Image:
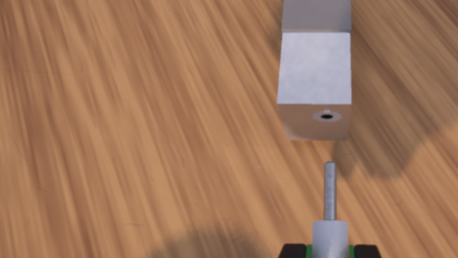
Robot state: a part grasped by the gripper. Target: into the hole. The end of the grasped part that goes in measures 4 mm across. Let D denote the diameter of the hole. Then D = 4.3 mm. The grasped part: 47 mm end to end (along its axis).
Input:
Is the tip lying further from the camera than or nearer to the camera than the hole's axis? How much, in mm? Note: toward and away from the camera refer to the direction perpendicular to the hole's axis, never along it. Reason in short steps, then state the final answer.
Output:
Tip at [330, 162], hole at [326, 116]
Gap along the axis ≈ 16.3 mm
Pushed straight in, it lands at [330, 114]
Its miss has a component of 2.0 px nearer to the camera
Scale that way ≈ 1.1 px/mm
Offset = 2.0 / 1.1 = 1.8 mm
=> 1.8 mm nearer
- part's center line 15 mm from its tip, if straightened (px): [329, 212]
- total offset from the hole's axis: 2.2 mm
